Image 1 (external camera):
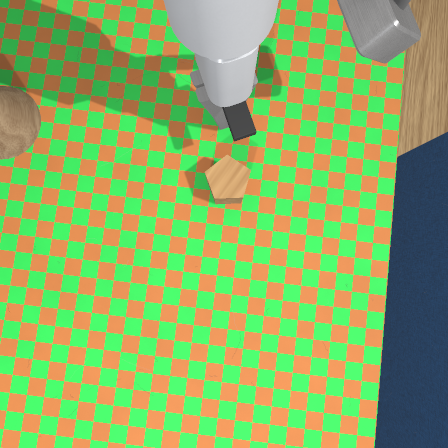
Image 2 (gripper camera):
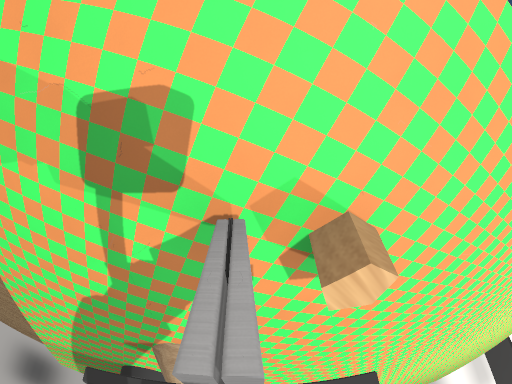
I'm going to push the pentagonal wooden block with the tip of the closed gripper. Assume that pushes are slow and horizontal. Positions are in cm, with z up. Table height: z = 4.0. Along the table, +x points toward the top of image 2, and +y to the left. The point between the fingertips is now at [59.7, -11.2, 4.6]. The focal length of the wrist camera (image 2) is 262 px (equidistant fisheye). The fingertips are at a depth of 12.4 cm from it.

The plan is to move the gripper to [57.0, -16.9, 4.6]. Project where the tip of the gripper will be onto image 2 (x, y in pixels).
[336, 258]

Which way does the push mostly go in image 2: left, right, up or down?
right

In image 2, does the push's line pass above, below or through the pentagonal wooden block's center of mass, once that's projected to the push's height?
Below it

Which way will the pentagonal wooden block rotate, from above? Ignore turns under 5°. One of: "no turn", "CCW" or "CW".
CCW

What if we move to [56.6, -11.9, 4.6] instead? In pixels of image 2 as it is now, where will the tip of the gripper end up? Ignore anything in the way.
[247, 267]

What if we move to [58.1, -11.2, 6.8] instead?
[232, 284]
